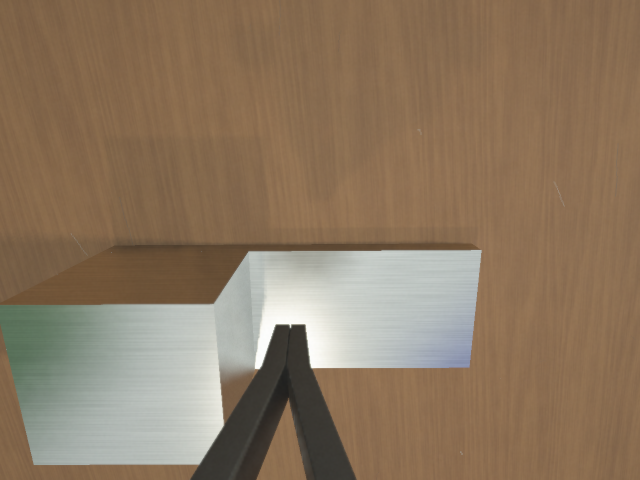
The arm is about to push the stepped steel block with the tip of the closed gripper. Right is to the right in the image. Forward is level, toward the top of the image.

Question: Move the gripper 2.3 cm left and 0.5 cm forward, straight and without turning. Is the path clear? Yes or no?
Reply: No

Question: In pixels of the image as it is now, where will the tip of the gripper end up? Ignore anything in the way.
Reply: (218, 328)

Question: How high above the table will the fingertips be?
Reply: 6.4 cm
